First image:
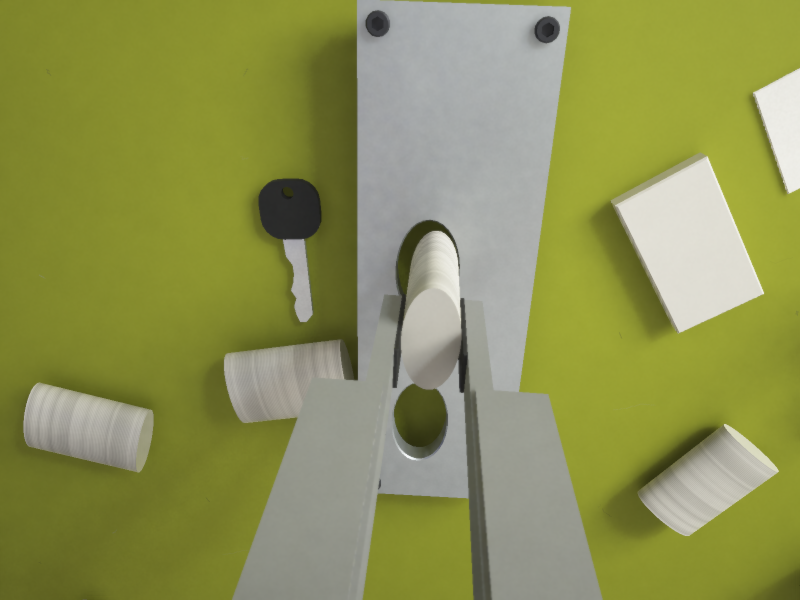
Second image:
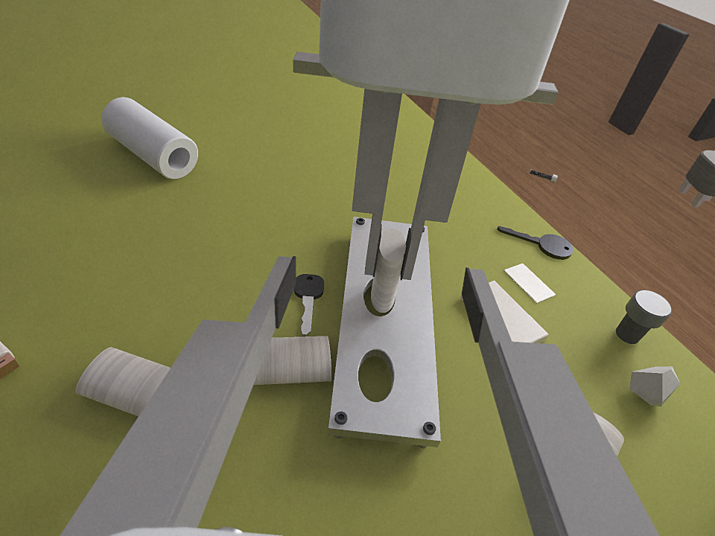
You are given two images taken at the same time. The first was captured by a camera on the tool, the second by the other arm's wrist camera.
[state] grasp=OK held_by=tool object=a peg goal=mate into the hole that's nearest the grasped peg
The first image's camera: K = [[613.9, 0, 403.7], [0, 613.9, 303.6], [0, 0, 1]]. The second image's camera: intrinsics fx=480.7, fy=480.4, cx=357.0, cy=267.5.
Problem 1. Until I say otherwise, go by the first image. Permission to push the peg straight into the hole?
Not yet. Move the peg 2 mm left. Then push it straight in.
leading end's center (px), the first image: (433, 275)
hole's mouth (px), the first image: (427, 272)
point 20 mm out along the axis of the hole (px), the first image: (426, 299)
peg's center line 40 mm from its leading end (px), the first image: (431, 337)
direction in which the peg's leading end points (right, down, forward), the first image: [0.06, -0.43, 0.90]
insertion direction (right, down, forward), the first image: [0.04, -0.44, 0.90]
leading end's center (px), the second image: (382, 295)
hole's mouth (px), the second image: (379, 295)
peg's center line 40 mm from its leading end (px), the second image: (392, 246)
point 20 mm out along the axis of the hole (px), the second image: (384, 272)
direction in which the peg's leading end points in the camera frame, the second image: [-0.09, 0.72, 0.69]
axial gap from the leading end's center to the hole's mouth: 1 mm
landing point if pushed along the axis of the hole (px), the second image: (382, 296)
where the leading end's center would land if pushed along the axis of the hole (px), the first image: (433, 273)

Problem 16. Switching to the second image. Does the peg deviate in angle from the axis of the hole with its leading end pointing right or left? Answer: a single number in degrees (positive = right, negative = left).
1
